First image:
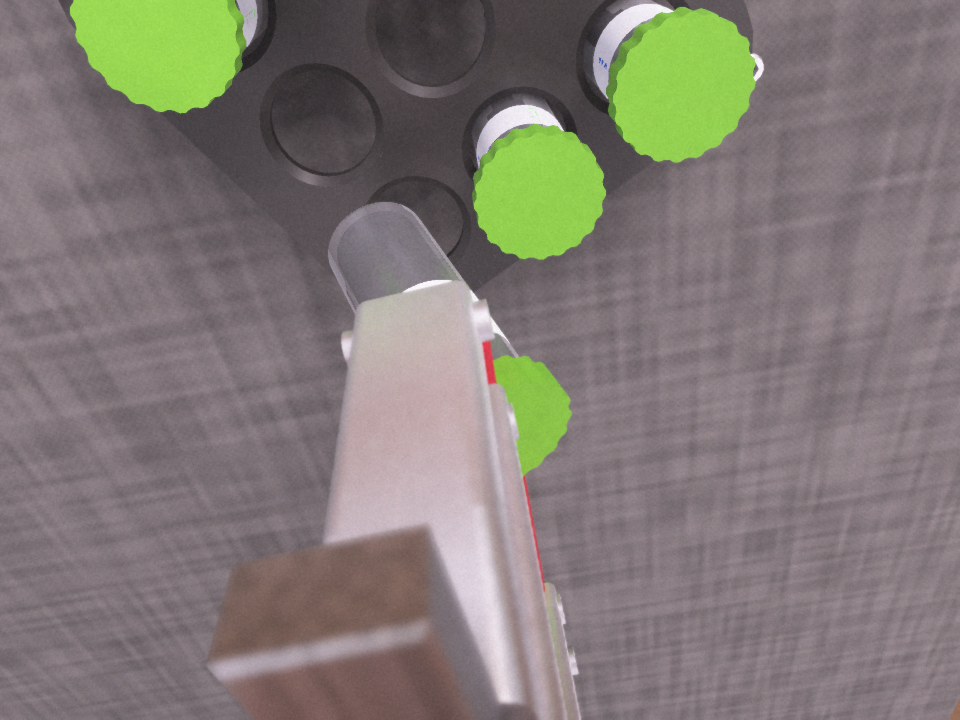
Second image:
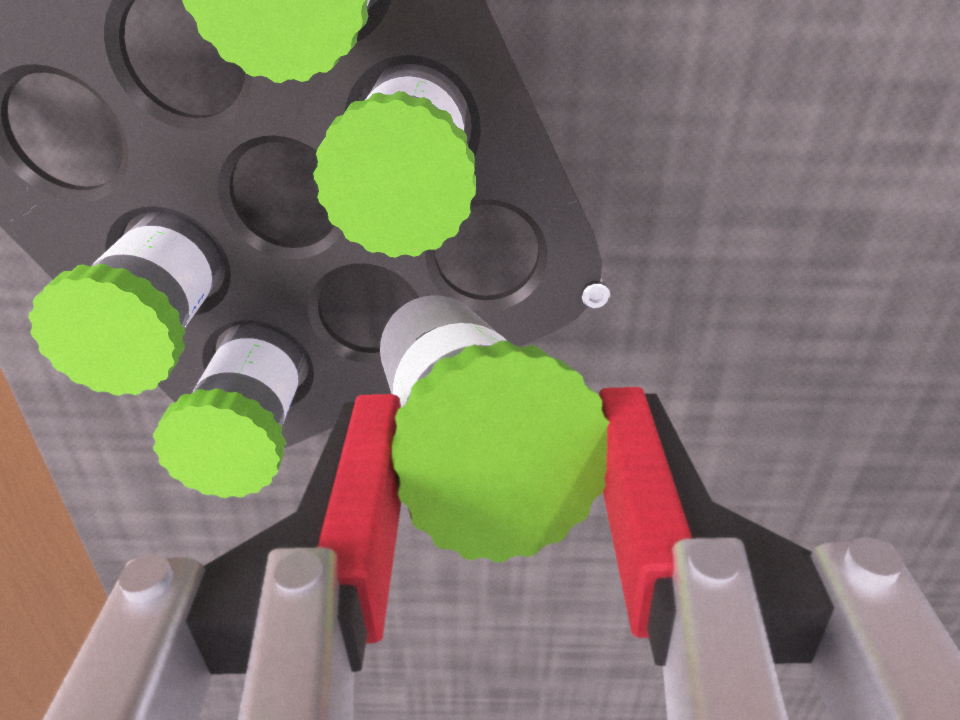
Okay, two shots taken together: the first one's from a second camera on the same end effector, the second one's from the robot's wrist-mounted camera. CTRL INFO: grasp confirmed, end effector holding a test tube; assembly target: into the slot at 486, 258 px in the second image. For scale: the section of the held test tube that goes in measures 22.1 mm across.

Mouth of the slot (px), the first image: (416, 229)
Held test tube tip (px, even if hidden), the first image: (376, 244)
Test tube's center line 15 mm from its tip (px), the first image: (400, 283)
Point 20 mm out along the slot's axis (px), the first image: (416, 264)
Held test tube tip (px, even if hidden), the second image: (433, 347)
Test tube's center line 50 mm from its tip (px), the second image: (488, 431)
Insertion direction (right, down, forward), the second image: [0.00, -0.56, 0.83]
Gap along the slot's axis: 29.1 mm
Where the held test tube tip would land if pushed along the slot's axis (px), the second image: (440, 282)
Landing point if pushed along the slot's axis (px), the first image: (382, 194)

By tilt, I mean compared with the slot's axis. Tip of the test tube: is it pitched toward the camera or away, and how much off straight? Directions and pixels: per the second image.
Away, 20°

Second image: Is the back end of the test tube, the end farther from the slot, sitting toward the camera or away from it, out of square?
Toward the camera

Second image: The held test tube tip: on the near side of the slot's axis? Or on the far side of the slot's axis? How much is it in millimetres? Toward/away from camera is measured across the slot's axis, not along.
Far side, 7.1 mm

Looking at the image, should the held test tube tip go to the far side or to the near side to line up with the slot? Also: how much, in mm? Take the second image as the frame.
Near side, 7.1 mm

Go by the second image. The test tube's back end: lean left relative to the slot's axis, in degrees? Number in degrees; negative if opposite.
-12

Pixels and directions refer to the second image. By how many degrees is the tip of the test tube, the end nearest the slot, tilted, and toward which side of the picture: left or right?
12° to the left

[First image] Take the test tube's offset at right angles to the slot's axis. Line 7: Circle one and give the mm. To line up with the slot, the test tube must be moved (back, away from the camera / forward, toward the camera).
Back, away from the camera, 8.7 mm

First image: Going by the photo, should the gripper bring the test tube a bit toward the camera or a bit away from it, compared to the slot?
A bit away from the camera, 8.7 mm.
